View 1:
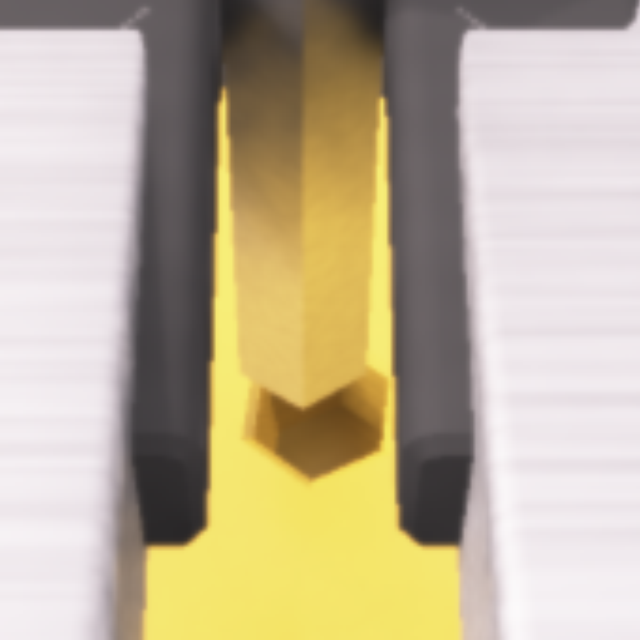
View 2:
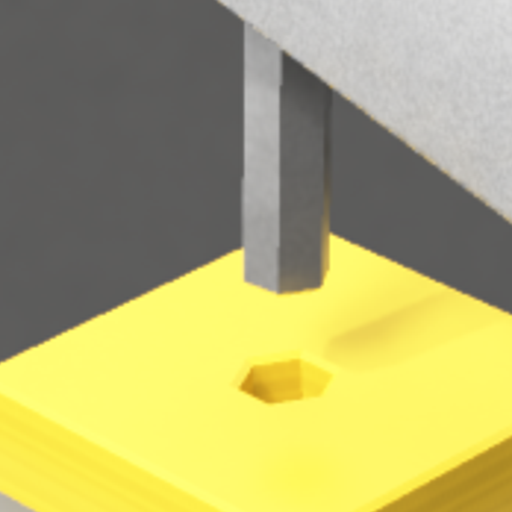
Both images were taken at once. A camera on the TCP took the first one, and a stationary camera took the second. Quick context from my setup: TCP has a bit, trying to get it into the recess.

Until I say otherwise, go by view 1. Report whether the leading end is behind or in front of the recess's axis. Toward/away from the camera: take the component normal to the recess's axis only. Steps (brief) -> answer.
View 1: leading end at [302, 342], recess at [320, 404]
View 2: leading end at [286, 280], recess at [285, 376]
Let g be the gap along the axis, d the offset away from view 1's camera, and s the offset to the right in view 1
s ≈ -0.3 mm
In view 1 it looks 3.0 mm out along the axis: 0.42 g + 0.91 d = 3.0
In view 2 it looks 7.4 mm out along the axis: 0.87 g + 0.26 d + 0.42 s = 7.4
Solving: g = 8.9 mm, d = -0.8 mm
Answer: In front
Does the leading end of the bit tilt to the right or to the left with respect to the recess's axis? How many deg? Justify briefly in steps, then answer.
Leading end at [302, 342]
20 mm back along its center line: [302, 127]
If it were straight, that would be at [260, 123]
The difference has a component of 40.9 px to the right
At about 24.14 px/mm, that's 40.9 / 24.14 = 1.7 mm
Its upper end leans asin(1.7 / 20) = 5° that way, so its leading end points to the left
Answer: Left, 5°
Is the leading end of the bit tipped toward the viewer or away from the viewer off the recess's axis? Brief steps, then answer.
Leading end at [302, 342]
20 mm back along its center line: [302, 127]
If it were straight, that would be at [260, 123]
The difference has a component of 11.3 px toward the viewer
At about 20.78 px/mm, that's 11.3 / 20.78 = 0.5 mm
Its upper end leans asin(0.5 / 20) = 1° that way, so its leading end points away from the viewer
Answer: Away
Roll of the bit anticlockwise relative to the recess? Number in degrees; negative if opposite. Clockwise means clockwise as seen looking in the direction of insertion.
7
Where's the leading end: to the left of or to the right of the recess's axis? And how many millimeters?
Left, 0.3 mm
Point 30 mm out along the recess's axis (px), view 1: [261, 89]
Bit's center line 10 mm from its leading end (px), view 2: [287, 160]
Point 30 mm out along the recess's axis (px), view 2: [262, 25]
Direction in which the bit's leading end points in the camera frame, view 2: [-0.01, 0.92, 0.40]
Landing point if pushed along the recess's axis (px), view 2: [292, 380]
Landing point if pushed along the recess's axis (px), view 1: [318, 421]
